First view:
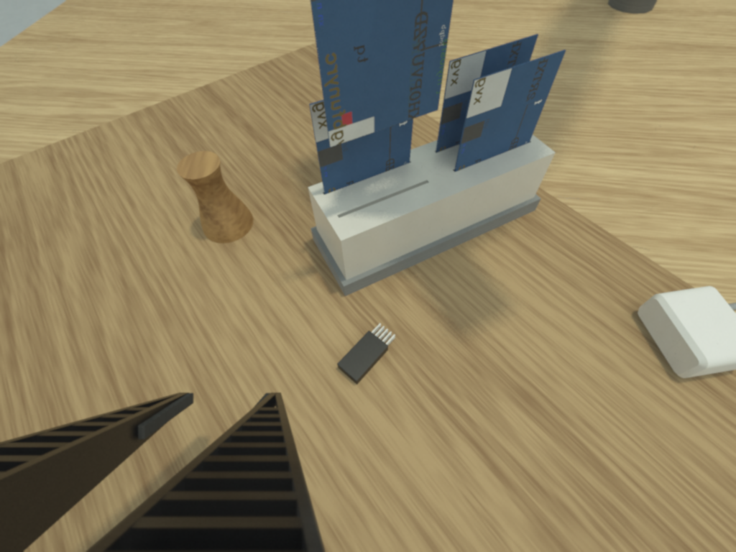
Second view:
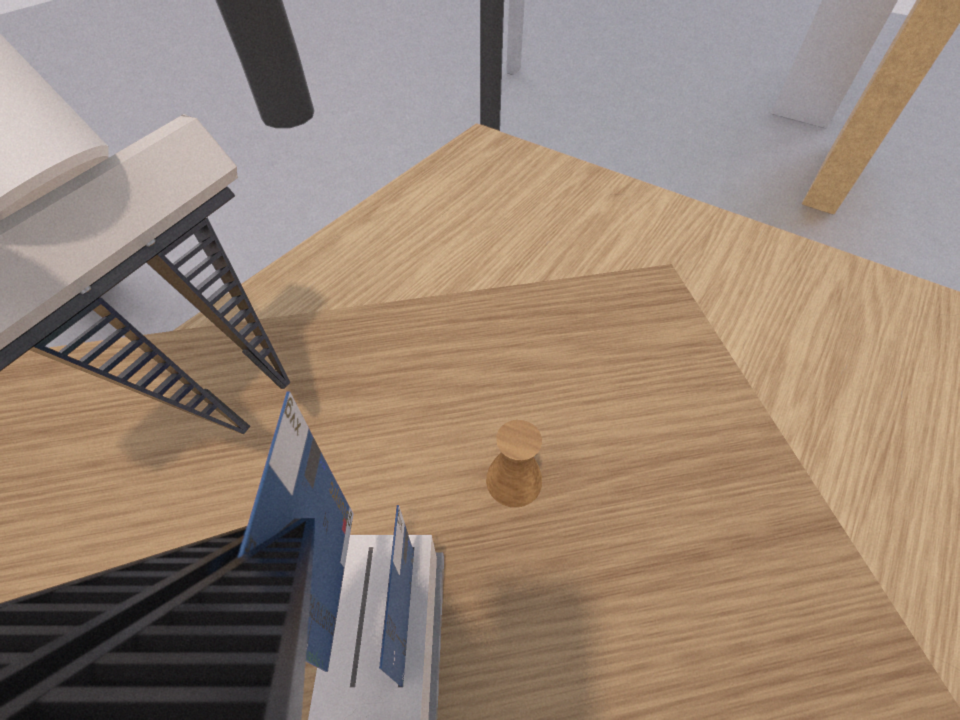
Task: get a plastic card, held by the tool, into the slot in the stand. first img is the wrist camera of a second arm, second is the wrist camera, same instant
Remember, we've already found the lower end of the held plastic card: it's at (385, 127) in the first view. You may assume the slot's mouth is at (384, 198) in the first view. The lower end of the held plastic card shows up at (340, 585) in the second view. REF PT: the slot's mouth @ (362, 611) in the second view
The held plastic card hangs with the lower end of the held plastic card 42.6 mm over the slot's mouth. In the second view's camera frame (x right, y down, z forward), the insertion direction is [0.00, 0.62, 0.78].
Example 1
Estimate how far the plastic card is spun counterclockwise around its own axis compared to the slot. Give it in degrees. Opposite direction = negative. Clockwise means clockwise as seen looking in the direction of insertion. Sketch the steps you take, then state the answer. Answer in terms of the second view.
Across its lower end, its midline runs from (327, 667) to (352, 517)
Matched to the slot, that would run from (327, 667) to (352, 517)
So it's rolled about 0°
Final answer: 0
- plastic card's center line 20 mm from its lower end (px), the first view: (386, 82)
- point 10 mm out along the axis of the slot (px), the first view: (384, 184)
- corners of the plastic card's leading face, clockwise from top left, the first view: (332, 145), (434, 110), (435, 111), (333, 146)
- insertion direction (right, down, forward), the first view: [0.03, 0.55, 0.83]
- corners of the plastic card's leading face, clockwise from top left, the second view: (350, 517), (353, 517), (328, 667), (326, 667)
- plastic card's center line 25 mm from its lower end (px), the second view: (324, 565)
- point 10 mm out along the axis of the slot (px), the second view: (358, 606)
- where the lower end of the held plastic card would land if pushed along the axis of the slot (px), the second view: (362, 611)
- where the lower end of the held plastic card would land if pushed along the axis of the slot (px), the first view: (384, 198)
